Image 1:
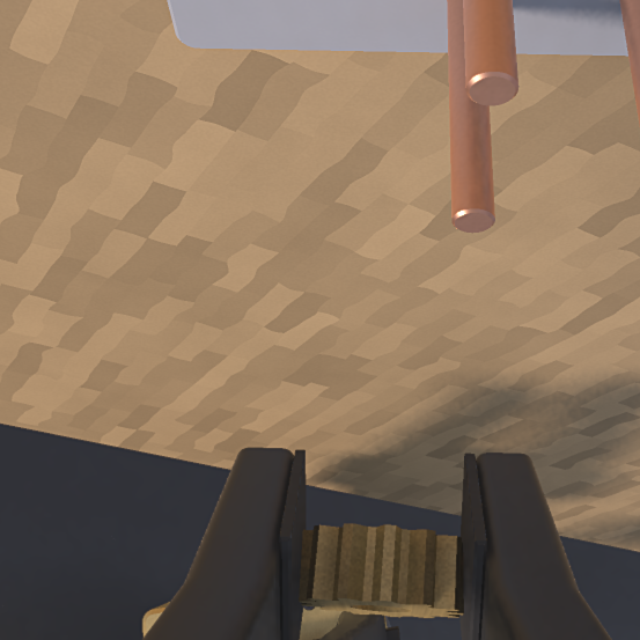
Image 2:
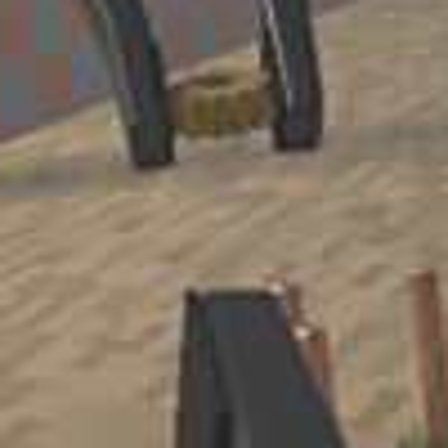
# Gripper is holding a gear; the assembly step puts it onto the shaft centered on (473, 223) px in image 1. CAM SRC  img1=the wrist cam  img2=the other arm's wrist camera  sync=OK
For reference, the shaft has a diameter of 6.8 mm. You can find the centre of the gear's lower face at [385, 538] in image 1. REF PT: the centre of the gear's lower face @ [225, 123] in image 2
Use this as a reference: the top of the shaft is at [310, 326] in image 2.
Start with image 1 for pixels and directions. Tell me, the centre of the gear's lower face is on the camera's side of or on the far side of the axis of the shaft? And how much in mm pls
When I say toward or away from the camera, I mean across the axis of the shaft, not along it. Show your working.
Image 1: leading end at [385, 538], shaft at [473, 223]
Image 2: leading end at [225, 123], shaft at [310, 326]
Let g be the gap along the axis, d the offset away from image 1's camera, and s the offset to the right in image 1
s ≈ -13.0 mm
In image 1 it looks 41.7 mm out along the axis: 0.85 g + 0.53 d + 0.03 s = 41.7
In image 2 it looks 41.2 mm out along the axis: 0.95 g - 0.32 d + 0.06 s = 41.2
Solving: g = 46.1 mm, d = 5.5 mm
=> far side, 5.5 mm
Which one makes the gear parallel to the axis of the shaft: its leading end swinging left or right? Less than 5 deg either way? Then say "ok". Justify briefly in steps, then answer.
Leading end at [385, 538]
10 mm back along its center line: [379, 620]
If it were straight, that would be at [383, 619]
The difference has a component of 4.3 px left
At about 7.79 px/mm, that's 4.3 / 7.79 = 0.6 mm
Its back end leans asin(0.6 / 10) = 3° that way, so its leading end points right
=> ok
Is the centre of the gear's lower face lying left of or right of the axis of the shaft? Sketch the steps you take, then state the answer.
Leading end at [385, 538], shaft at [473, 223]
Gap along the axis ≈ 46.2 mm
Pushed straight on, it lands at [391, 241]
Its miss has a component of 82.6 px left
Scale that way ≈ 6.35 px/mm
Offset = 82.6 / 6.35 = 13.0 mm
=> left
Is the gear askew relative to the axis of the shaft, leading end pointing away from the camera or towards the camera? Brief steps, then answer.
If it were straight, the gear would be seen about 76° from end-on
It's seen about 82° from end-on
Its back end leans 82 - 76 = 6° away from the camera, so its leading end points towards the camera
=> towards
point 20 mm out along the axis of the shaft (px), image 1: [477, 341]
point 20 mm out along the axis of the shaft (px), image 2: [297, 233]
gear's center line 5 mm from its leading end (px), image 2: [221, 99]
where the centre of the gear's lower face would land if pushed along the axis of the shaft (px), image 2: [253, 343]
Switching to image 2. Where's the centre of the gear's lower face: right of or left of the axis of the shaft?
left
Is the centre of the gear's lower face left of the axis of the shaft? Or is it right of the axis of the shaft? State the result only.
left
